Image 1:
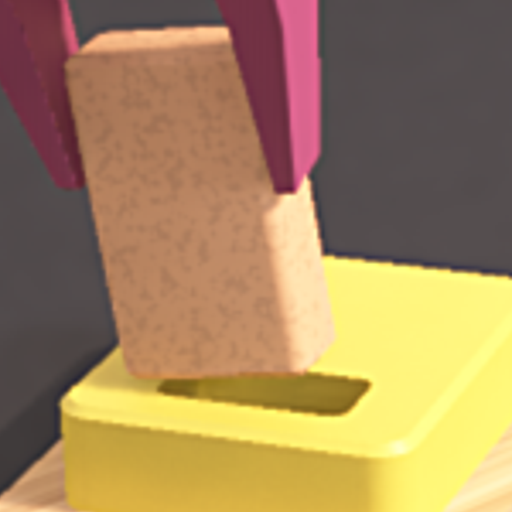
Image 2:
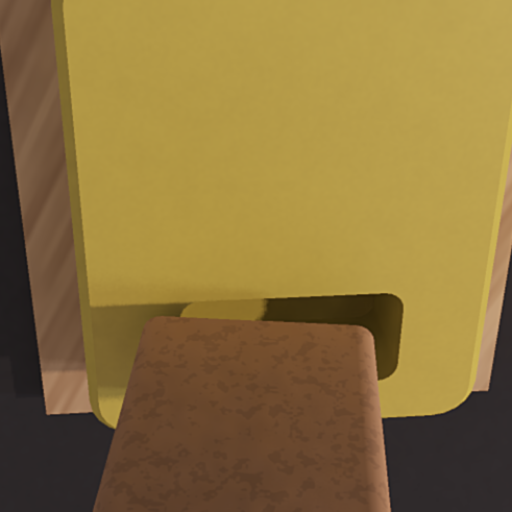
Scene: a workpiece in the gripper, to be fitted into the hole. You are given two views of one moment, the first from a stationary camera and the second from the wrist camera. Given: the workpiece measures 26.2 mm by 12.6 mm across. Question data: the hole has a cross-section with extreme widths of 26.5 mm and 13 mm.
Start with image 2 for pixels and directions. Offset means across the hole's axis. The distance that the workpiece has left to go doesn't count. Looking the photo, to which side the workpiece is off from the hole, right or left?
Left
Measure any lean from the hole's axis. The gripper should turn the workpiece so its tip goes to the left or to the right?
So the tip goes to the left.
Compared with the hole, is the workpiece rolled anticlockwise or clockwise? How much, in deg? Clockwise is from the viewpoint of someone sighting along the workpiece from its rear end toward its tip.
0 deg
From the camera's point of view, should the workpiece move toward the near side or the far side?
Toward the far side.
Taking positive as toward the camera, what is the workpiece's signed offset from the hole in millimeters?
+1 mm
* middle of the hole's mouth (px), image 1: (265, 386)
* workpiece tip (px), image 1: (232, 361)
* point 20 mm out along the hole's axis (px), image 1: (260, 243)
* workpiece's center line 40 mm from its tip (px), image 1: (175, 68)
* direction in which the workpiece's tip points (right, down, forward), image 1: [0.15, 0.92, 0.35]
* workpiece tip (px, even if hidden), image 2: (257, 359)
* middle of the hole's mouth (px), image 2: (292, 342)
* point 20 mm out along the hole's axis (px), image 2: (318, 462)
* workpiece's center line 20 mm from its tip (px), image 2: (246, 489)
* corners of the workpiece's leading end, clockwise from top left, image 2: (153, 317), (364, 328), (357, 399), (156, 389)
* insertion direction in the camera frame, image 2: [-0.09, -0.46, 0.88]
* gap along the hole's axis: 3 mm
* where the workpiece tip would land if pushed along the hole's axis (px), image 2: (255, 344)
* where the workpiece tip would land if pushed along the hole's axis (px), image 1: (233, 382)
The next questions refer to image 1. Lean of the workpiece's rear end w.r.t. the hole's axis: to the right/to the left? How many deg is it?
left, 8 deg
